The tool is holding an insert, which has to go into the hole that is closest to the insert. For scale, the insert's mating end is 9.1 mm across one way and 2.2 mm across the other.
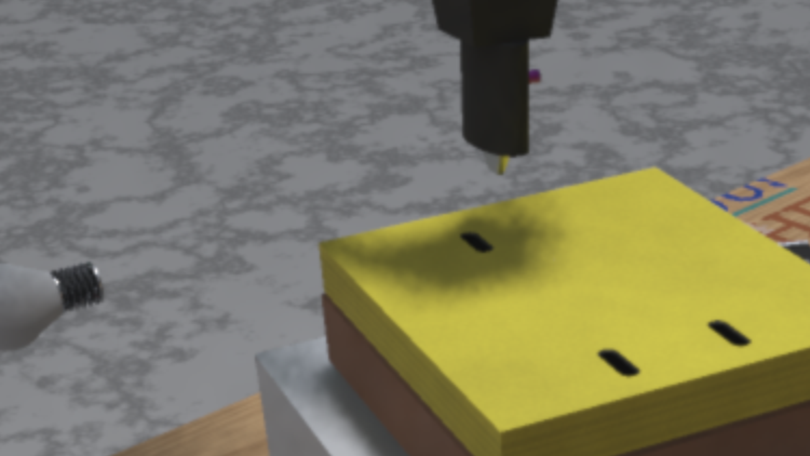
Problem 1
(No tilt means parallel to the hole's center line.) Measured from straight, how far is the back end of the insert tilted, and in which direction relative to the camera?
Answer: 4°, away from the camera
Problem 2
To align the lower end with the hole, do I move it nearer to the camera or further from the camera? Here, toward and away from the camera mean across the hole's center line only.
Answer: nearer
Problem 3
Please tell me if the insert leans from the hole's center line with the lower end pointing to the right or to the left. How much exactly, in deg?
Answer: left, 2 deg
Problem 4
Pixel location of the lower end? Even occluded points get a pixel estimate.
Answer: (495, 171)
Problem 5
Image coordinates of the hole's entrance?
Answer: (476, 241)
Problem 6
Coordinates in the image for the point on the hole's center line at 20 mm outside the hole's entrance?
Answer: (471, 137)
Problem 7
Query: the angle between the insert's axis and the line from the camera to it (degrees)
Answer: 73 deg
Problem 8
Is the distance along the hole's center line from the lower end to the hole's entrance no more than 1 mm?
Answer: no
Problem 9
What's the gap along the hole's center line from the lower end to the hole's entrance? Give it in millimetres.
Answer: 11 mm
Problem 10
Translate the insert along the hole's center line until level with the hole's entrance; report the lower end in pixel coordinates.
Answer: (498, 228)
